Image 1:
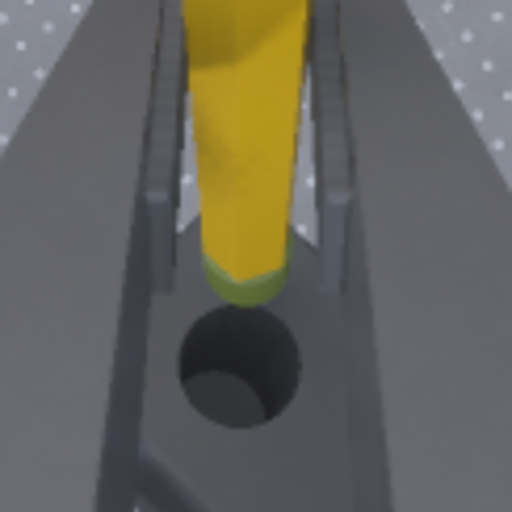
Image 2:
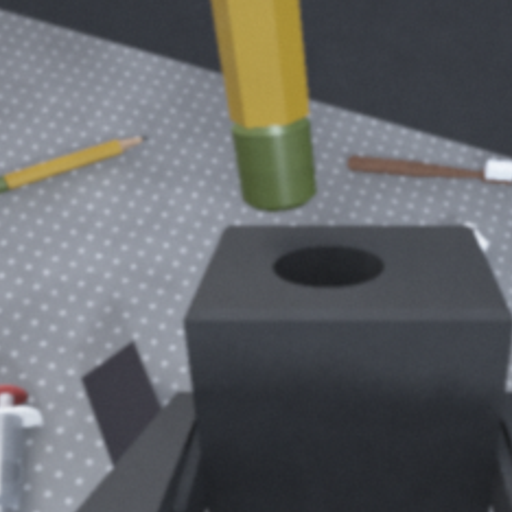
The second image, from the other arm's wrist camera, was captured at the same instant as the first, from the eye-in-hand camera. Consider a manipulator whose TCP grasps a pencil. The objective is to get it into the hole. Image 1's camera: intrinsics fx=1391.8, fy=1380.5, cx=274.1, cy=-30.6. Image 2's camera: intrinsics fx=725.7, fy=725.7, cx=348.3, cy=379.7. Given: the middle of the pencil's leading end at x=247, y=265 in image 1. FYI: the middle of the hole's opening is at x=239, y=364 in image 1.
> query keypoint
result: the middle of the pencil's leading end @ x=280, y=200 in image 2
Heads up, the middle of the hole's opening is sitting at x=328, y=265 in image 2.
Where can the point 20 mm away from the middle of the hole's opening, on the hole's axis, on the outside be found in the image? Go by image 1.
x=255, y=328

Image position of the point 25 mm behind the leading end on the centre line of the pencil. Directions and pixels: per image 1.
x=247, y=203

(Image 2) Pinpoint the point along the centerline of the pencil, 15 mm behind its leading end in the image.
x=266, y=93

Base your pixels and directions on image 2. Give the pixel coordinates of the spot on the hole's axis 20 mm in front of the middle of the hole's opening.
x=326, y=117

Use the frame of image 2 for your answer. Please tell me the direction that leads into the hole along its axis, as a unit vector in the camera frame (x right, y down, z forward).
[0.00, 0.86, 0.51]

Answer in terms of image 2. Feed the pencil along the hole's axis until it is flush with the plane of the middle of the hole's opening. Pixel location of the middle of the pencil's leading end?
x=282, y=244

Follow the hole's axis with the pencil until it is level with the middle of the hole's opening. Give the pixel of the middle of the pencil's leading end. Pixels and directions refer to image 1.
x=242, y=279

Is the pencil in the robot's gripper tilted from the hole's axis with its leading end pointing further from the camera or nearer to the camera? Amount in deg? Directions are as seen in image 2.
Further, 3 deg

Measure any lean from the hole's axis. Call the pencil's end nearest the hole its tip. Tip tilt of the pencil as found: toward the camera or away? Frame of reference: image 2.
As found, the tip is tilted 3° away from the camera.

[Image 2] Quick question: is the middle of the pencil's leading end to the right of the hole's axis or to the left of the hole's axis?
Left

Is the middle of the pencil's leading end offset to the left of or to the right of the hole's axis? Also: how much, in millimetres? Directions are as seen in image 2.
Left, 6.6 mm

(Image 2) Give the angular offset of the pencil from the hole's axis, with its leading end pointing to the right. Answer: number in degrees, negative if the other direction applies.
4

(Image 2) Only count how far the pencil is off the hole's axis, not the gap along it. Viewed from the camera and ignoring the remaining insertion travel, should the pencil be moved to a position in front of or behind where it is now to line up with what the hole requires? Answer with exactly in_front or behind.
in_front

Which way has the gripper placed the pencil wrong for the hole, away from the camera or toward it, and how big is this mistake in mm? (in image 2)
Away from the camera, 8.9 mm.

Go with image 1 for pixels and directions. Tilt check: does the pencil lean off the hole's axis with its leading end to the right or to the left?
Right

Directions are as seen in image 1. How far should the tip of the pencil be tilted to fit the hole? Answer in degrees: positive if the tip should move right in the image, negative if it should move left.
-5°
